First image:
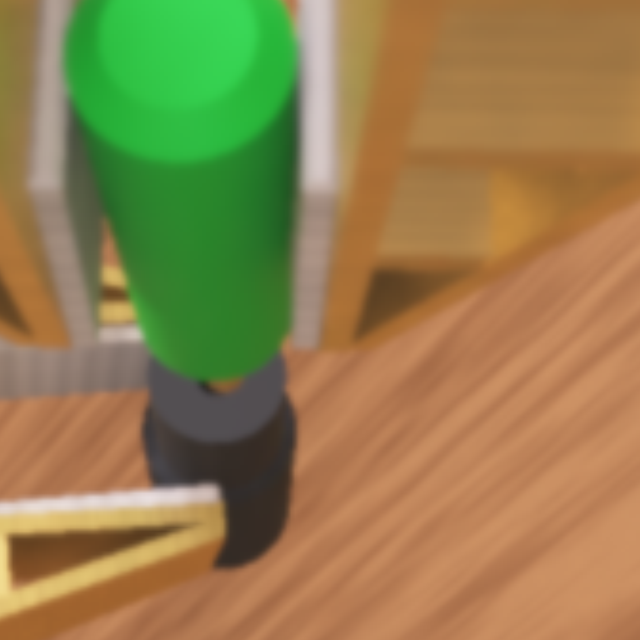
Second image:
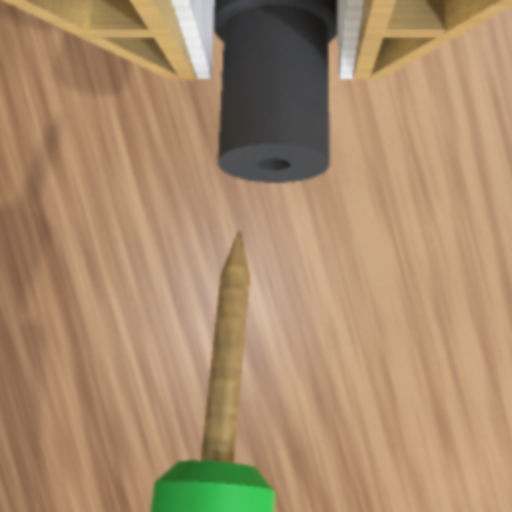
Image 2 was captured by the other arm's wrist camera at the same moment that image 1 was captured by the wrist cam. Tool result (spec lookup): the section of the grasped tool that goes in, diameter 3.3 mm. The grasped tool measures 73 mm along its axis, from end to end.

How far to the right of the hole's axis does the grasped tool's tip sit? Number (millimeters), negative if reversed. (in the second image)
-3.7

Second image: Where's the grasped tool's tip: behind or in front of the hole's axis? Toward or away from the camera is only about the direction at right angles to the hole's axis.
behind

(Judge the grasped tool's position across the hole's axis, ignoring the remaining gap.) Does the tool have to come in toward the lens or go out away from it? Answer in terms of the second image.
in

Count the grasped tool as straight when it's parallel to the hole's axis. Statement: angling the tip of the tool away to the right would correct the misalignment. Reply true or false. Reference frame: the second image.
false

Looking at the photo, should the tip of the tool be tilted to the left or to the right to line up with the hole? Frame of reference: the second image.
To the left.

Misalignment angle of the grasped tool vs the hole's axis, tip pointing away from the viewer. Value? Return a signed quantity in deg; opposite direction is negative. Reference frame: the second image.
+2
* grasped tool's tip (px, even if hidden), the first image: [226, 387]
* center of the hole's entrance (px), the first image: [217, 375]
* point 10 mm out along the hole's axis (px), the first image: [215, 340]
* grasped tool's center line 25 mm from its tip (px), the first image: [215, 307]
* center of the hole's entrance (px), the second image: [273, 164]
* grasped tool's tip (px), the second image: [239, 232]
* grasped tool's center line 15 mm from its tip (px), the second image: [225, 372]
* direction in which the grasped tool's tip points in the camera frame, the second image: [0.06, -0.86, 0.51]
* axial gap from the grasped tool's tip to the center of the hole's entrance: 7.8 mm
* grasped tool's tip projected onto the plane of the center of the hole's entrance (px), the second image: [241, 166]
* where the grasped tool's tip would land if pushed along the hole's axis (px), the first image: [227, 412]

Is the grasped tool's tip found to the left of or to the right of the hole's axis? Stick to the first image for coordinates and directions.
right
